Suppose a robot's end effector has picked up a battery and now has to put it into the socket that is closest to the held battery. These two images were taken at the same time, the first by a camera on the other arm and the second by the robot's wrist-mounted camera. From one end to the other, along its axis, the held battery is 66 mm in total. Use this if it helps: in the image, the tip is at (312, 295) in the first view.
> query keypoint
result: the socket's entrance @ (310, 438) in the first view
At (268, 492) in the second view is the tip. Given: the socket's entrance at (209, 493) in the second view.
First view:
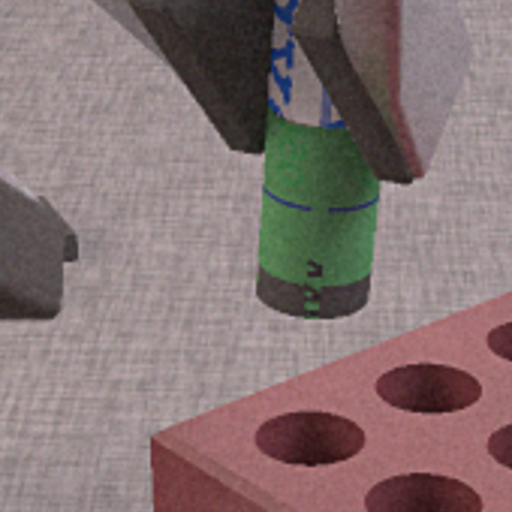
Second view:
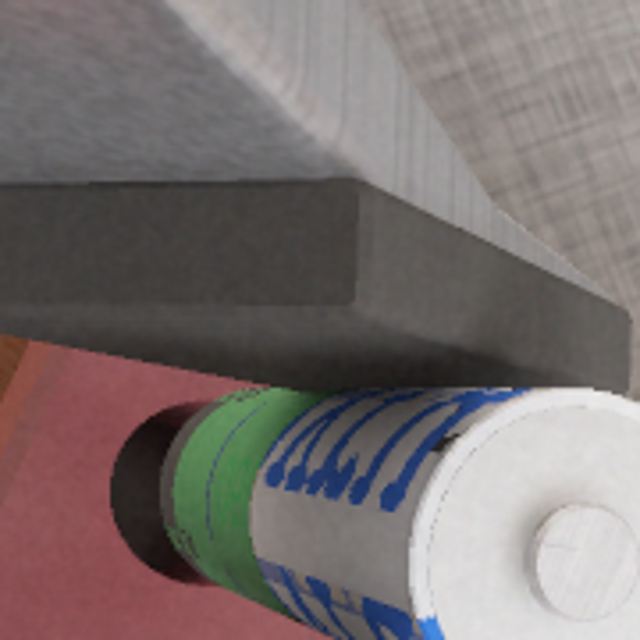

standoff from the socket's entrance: 26 mm
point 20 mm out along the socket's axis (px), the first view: (311, 330)
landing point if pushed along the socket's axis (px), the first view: (310, 437)
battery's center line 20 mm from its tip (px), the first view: (322, 178)
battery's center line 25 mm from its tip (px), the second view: (354, 511)
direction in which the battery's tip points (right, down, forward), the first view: [-0.06, 0.82, 0.57]
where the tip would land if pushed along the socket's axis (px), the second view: (209, 494)
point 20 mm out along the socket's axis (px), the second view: (252, 492)
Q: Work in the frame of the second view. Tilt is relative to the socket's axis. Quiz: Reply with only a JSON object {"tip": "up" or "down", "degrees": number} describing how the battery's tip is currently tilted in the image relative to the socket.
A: {"tip": "up", "degrees": 4}
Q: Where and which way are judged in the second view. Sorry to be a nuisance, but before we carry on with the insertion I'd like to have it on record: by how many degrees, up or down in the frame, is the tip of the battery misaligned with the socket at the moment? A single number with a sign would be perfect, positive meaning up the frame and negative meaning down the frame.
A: +4°
